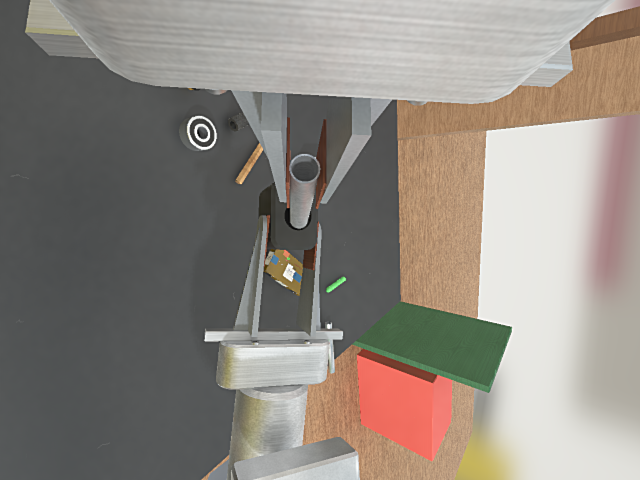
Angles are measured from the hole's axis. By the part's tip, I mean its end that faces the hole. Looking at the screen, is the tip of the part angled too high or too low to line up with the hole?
Too low
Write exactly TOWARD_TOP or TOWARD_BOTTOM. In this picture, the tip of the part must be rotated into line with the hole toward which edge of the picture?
TOWARD_TOP
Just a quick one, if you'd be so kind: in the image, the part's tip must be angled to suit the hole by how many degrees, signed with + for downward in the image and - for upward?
-11.7°
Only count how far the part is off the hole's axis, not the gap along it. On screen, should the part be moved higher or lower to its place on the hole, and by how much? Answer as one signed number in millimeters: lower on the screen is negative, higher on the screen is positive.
+2.4 mm
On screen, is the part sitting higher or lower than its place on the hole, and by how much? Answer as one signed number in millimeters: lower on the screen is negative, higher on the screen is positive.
-2.4 mm
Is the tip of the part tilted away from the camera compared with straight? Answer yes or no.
yes
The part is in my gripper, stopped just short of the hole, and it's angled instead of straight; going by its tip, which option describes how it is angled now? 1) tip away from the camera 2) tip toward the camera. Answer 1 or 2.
1
